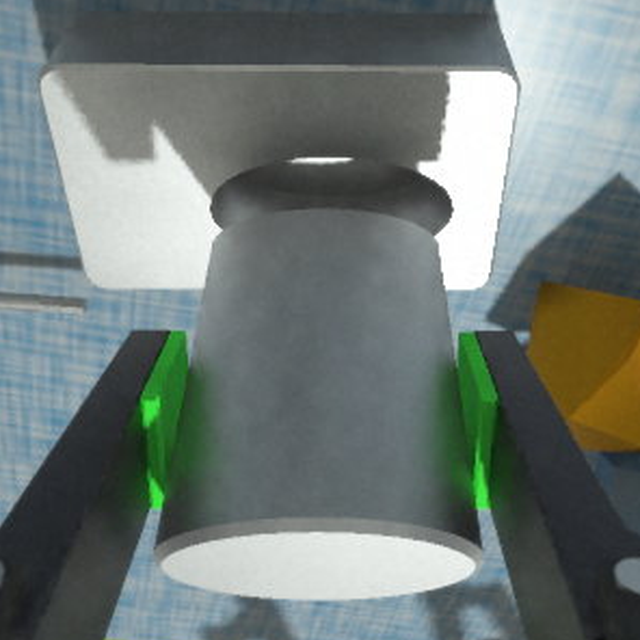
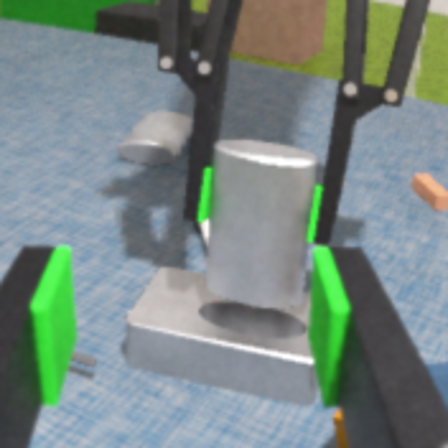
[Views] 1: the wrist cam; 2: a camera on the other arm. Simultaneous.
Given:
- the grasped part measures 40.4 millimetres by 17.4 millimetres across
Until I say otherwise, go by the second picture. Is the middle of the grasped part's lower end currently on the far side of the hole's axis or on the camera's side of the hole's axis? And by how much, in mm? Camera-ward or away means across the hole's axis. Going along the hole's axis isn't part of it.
1 mm to the far side
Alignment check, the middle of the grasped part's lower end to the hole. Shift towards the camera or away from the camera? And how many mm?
1 mm towards
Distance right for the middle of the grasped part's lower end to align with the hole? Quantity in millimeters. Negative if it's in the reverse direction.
+1
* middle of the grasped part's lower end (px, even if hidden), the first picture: (325, 245)
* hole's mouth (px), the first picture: (331, 210)
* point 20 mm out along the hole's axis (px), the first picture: (331, 277)
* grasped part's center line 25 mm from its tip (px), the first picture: (323, 341)
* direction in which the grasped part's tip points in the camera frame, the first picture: [0.00, -0.66, 0.75]
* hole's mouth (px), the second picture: (252, 319)
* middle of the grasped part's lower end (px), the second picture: (252, 295)
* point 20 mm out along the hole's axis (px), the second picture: (256, 278)
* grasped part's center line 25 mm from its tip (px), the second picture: (257, 242)
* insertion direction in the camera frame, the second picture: [-0.06, 0.88, 0.46]
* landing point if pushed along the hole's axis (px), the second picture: (250, 318)
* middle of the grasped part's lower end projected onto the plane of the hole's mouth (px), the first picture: (326, 208)
